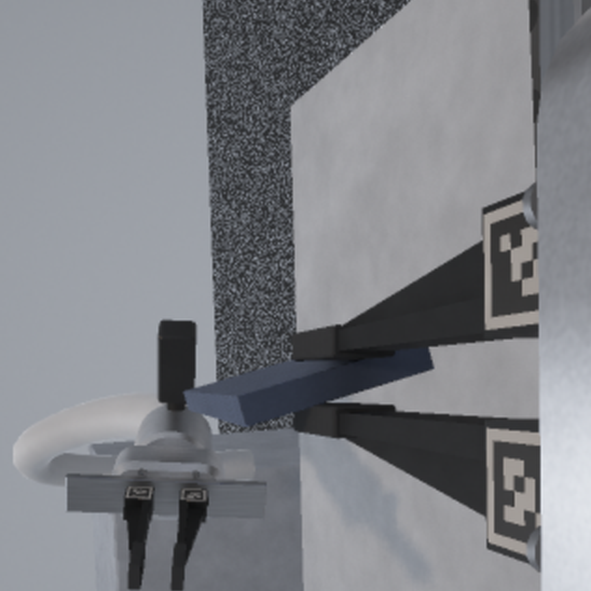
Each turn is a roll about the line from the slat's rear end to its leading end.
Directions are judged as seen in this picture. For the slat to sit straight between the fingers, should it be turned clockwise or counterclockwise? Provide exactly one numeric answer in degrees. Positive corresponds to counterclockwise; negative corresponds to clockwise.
-15.1
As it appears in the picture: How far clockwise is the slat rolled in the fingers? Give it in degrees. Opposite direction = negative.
-15.1
